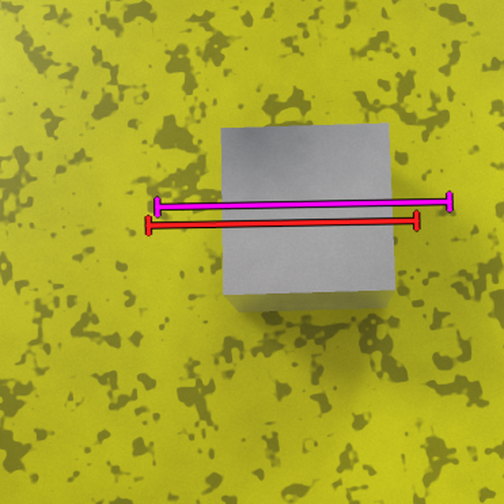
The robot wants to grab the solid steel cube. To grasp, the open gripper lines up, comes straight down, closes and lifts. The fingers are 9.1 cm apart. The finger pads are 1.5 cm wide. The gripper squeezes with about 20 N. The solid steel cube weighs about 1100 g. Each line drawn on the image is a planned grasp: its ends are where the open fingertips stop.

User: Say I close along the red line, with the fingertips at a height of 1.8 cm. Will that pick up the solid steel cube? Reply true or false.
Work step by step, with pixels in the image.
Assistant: Open fingertips: (148, 225) and (416, 220)
Way in: clear.
The fingers overlap it by 3.4 cm from their tips.
Width at the pads: 5.1 cm
Once gripped, the pads press on it head-on.
Weight: about 1100 g
Center of mass: (308, 223), 0.2 cm horizontally from the middle of where it's gripped
The pads can hold that.
Answer: true
